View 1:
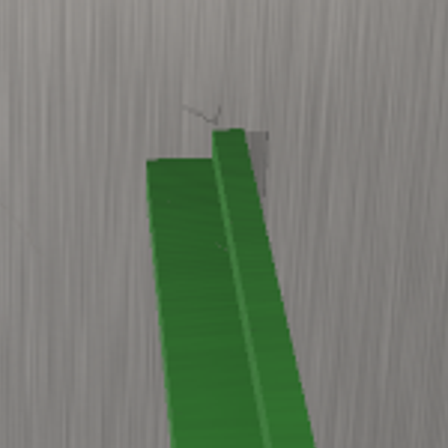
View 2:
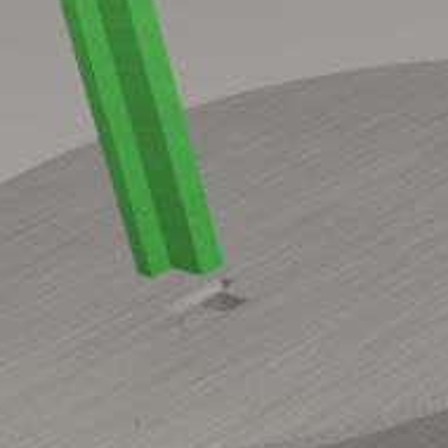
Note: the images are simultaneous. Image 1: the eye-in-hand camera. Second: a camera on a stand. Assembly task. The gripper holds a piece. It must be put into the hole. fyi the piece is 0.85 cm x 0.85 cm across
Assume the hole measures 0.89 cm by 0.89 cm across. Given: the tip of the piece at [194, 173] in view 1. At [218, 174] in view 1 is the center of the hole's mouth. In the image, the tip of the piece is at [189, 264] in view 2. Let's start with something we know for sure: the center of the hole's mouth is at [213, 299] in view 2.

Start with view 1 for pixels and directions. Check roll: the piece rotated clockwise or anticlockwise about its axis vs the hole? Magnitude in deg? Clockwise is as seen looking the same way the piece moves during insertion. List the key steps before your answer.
Across its tip, its midline runs from [146, 174] to [242, 172]
Matched to the hole, that would run from [146, 174] to [242, 173]
So it's rolled about 1° anticlockwise
Answer: 1° anticlockwise

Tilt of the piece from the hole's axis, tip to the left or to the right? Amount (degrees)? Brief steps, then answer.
Tip at [194, 173]
30 mm back along its center line: [224, 365]
If it were straight, that would be at [224, 365]
The difference has a component of 0.0 px to the left
At about 14.01 px/mm, that's 0.0 / 14.01 = 0.0 mm
Its back end leans asin(0.0 / 30) = 0° that way
Answer: 0°

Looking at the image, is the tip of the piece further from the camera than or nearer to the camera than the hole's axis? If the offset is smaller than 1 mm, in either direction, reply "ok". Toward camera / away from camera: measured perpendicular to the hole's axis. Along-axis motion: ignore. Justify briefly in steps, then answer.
View 1: tip at [194, 173], hole at [218, 174]
View 2: tip at [189, 264], hole at [213, 299]
Let g be the gap along the axis, d the offset away from view 1's camera, and s the offset to the right in view 1
s ≈ -2.1 mm
In view 1 it looks -0.5 mm out along the axis: 0.46 g + 0.89 d + 0.01 s = -0.5
In view 2 it looks 4.5 mm out along the axis: 0.92 g + 0.27 d + 0.29 s = 4.5
Solving: g = 6.7 mm, d = -4.0 mm
Answer: nearer

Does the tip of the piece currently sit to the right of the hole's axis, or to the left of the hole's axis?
left

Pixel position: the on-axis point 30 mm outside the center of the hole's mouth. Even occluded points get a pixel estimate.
[251, 355]

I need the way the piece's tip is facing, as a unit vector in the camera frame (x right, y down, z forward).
[-0.13, -0.35, 0.93]

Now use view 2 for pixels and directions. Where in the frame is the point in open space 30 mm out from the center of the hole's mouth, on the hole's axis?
[147, 55]

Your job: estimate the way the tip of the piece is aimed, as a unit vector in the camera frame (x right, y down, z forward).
[0.23, 0.90, 0.38]

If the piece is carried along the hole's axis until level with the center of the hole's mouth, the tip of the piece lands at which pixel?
[204, 317]

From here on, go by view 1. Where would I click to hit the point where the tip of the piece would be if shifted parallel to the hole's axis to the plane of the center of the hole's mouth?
[189, 140]
